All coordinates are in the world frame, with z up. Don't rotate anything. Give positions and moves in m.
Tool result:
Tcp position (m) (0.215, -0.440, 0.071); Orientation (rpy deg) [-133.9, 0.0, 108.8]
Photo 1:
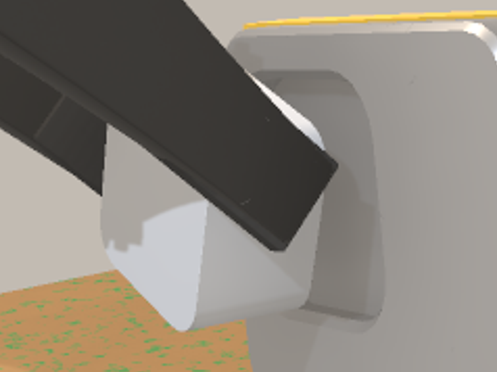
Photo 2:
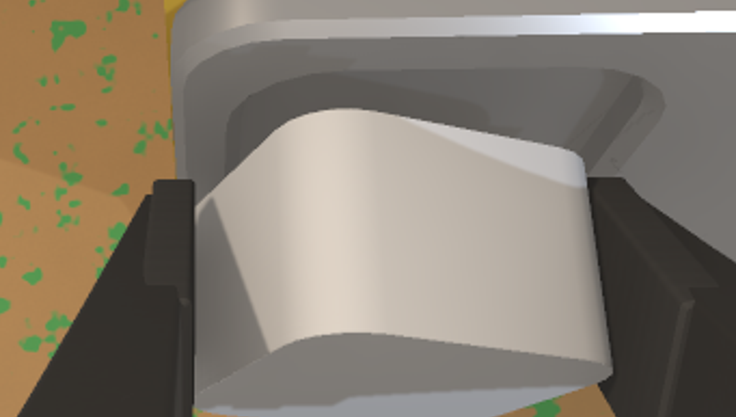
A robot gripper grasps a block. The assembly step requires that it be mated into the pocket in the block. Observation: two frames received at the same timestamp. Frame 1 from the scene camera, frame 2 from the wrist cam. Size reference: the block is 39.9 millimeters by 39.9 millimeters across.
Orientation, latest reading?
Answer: [-133.9, 0.0, 108.8]
